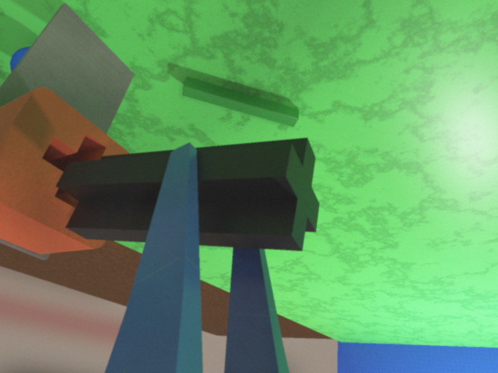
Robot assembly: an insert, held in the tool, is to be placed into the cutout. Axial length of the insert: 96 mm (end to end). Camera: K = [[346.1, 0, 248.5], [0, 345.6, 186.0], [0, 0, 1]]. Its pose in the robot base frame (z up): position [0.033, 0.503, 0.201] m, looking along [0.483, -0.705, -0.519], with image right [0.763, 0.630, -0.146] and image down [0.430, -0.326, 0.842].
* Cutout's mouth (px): (82, 169)
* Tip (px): (94, 196)
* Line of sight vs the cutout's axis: 36.4°
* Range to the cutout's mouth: 18.5 cm
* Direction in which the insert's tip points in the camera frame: [-0.90, 0.03, 0.43]
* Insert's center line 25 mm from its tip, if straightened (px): (133, 188)
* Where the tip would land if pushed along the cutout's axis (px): (74, 200)
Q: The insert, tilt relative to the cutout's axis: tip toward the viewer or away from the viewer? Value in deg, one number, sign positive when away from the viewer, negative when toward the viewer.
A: -2.3
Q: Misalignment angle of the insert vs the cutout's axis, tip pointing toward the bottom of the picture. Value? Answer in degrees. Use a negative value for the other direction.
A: -7.9
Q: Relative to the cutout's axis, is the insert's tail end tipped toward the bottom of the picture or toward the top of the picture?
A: Down
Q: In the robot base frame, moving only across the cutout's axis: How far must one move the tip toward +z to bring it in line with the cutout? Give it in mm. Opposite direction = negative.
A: -15.4
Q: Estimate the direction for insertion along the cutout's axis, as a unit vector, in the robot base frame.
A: [-0.35, -0.94, 0.00]
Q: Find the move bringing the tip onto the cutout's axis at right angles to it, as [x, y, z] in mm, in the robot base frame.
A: [-2.9, 1.1, -15.4]
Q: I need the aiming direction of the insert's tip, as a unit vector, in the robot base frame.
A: [-0.47, -0.88, -0.07]
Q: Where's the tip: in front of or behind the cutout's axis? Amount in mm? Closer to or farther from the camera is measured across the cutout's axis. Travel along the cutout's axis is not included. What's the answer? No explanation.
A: 8.6 mm in front
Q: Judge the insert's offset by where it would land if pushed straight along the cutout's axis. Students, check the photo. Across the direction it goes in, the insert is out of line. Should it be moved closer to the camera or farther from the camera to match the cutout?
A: Farther
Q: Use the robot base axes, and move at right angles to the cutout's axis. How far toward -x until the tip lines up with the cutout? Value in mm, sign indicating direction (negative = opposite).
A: 2.9
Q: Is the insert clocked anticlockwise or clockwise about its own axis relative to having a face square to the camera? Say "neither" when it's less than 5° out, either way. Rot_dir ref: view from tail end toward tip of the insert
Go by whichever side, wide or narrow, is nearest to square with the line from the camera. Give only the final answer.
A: Clockwise
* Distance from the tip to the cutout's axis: 15.7 mm
